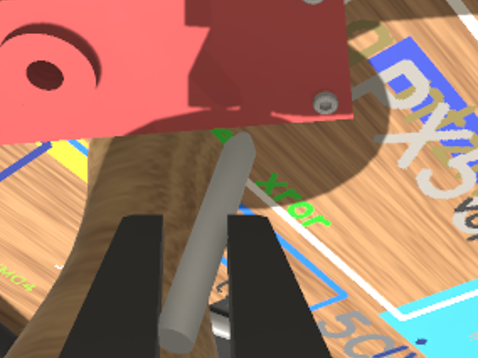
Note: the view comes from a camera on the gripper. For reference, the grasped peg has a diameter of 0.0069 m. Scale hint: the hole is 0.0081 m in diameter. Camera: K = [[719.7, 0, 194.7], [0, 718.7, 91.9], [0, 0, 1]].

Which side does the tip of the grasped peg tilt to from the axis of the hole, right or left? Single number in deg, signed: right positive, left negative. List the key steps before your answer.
Tip at (244, 136)
50 mm back along its center line: (173, 340)
If it were straight, that would be at (228, 350)
The difference has a component of 54.8 px left
At about 6.15 px/mm, that's 54.8 / 6.15 = 8.9 mm
Its tail end leans asin(8.9 / 50) = 10° that way, so its tip points right
Answer: 10
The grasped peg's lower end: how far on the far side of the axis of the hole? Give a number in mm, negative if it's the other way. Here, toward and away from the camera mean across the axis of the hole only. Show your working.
Tip at (244, 136), hole at (44, 75)
Gap along the axis ≈ 2.4 mm
Pushed straight in, it lands at (245, 129)
Its miss has a component of 6.4 px to the far side
Scale that way ≈ 3.49 px/mm
Offset = 6.4 / 3.49 = 1.8 mm
Answer: 1.8
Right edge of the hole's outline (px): (63, 80)
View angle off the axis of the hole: 42 degrees
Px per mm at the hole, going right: 4.8
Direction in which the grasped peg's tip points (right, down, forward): [0.28, -0.62, 0.73]
